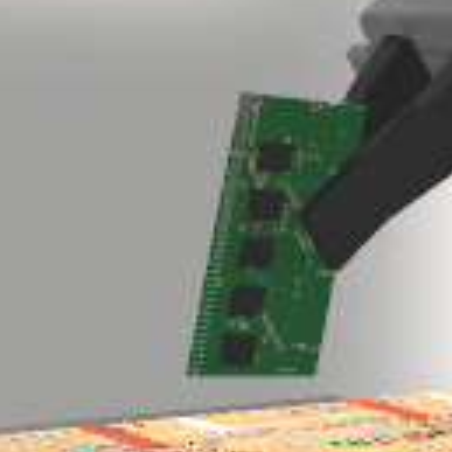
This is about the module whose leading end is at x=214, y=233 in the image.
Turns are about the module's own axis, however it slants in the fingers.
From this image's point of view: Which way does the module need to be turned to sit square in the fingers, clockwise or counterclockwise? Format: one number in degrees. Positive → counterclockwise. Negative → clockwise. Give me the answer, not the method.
+9
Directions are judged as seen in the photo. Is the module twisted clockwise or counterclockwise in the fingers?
clockwise
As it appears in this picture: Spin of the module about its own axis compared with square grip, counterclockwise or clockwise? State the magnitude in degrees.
9° clockwise
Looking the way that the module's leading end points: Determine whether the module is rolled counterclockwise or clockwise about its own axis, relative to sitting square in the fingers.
counterclockwise
